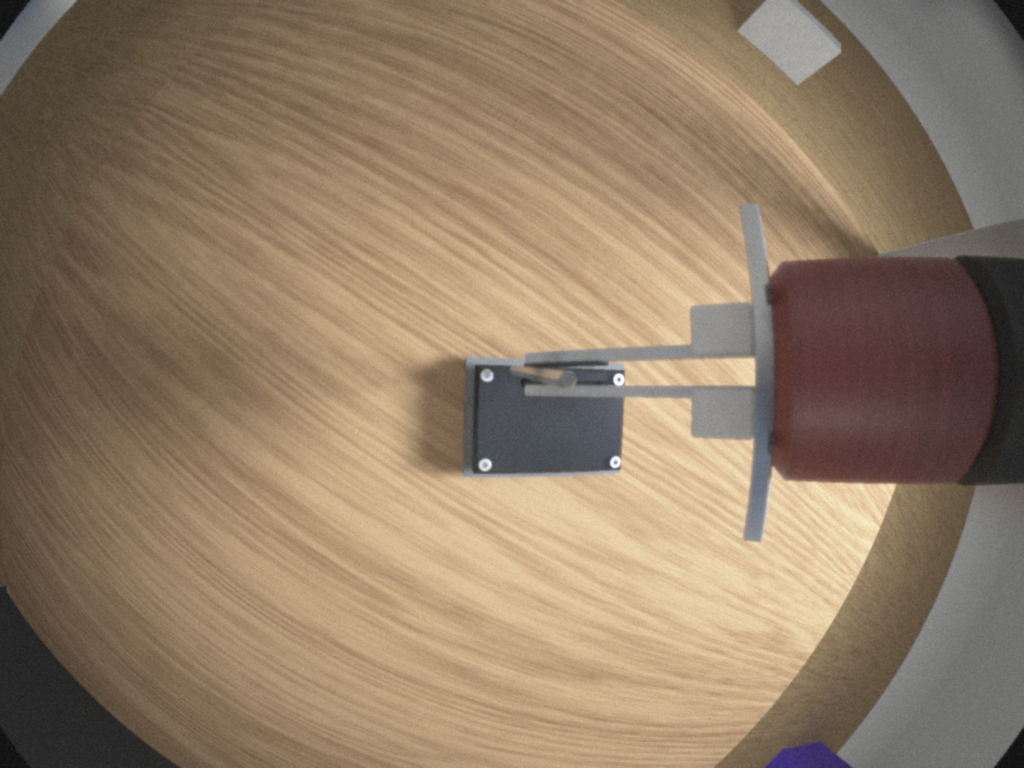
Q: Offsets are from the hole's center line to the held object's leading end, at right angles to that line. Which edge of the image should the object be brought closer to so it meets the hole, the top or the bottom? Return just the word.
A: bottom
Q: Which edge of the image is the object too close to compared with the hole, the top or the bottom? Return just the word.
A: top
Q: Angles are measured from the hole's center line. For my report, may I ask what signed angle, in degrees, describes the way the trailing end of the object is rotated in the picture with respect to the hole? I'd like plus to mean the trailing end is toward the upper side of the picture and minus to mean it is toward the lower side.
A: -3.9°
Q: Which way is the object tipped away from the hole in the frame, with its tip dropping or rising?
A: rising
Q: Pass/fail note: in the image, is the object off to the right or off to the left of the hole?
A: Off to the left
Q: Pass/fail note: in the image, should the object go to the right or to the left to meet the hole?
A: To the right
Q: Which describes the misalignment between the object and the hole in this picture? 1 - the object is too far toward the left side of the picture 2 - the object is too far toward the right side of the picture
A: 1
